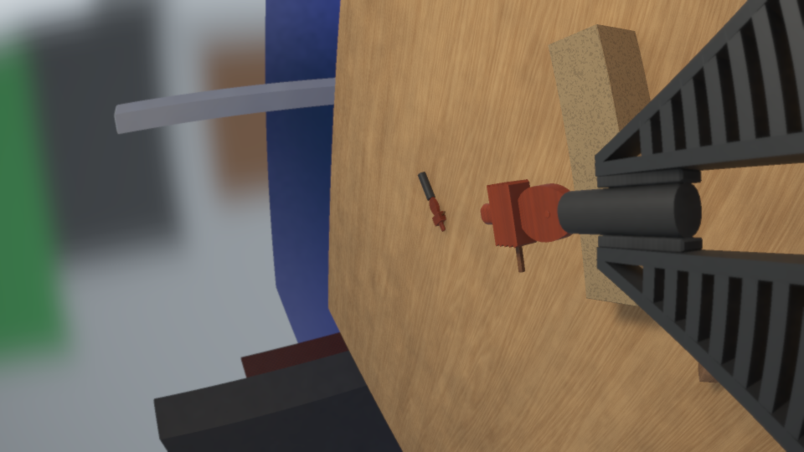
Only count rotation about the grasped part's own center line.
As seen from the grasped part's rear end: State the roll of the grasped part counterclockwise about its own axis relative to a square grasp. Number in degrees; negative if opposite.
9.0
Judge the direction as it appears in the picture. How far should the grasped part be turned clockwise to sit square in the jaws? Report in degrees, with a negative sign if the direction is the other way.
9.0
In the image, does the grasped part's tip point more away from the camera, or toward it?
Away
